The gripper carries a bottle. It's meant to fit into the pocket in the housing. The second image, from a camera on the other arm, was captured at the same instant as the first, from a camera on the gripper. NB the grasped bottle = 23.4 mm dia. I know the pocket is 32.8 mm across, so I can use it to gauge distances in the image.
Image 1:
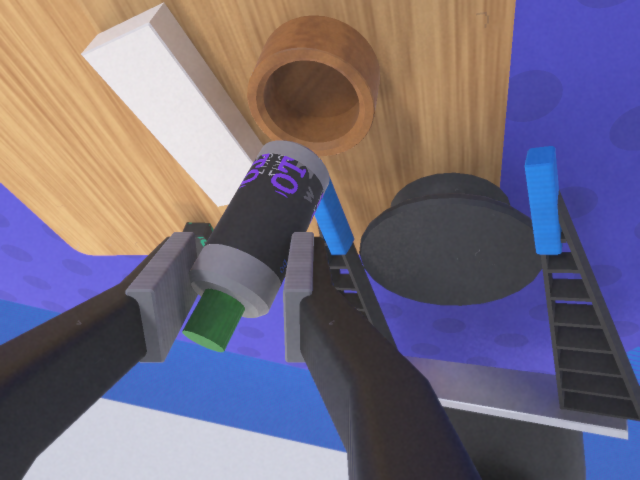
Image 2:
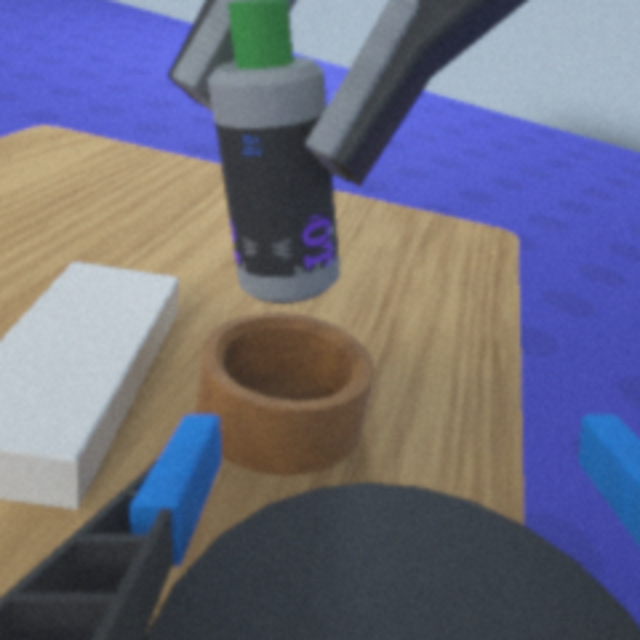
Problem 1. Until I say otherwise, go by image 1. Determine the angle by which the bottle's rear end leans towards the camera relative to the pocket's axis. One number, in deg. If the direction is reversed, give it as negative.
-9
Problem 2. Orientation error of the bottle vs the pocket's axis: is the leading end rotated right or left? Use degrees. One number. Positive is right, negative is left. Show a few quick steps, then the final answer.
Leading end at [297, 163]
50 mm back along its center line: [223, 302]
If it were straight, that would be at [257, 303]
The difference has a component of 33.5 px left
At about 3.94 px/mm, that's 33.5 / 3.94 = 8.5 mm
Its rear end leans asin(8.5 / 50) = 10° that way, so its leading end points right
Answer: +10
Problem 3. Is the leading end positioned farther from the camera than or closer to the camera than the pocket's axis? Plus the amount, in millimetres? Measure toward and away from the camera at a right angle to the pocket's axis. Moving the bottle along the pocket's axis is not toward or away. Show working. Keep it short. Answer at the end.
Image 1: leading end at [297, 163], pocket at [309, 108]
Image 2: leading end at [290, 283], pocket at [289, 355]
Let g be the gap along the axis, d the offset away from image 1's camera, and s the offset to the right in image 1
s ≈ 0.8 mm
In image 1 it looks 17.0 mm out along the axis: 0.63 g + 0.78 d = 17.0
In image 2 it looks 16.2 mm out along the axis: 0.84 g - 0.42 d - 0.35 s = 16.2
Solving: g = 21.7 mm, d = 4.2 mm
Answer: farther, 4.2 mm
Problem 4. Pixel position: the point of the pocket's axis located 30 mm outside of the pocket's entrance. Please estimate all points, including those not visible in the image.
[291, 172]
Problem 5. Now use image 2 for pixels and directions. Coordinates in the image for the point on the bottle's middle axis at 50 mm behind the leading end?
[264, 60]
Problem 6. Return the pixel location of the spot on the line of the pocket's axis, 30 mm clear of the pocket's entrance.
[305, 246]
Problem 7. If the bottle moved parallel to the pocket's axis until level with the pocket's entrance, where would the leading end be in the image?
[279, 362]
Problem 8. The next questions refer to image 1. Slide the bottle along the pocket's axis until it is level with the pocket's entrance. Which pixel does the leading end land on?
[309, 118]
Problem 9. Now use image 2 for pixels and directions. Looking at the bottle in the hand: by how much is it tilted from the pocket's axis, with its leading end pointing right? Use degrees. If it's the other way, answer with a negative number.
+13
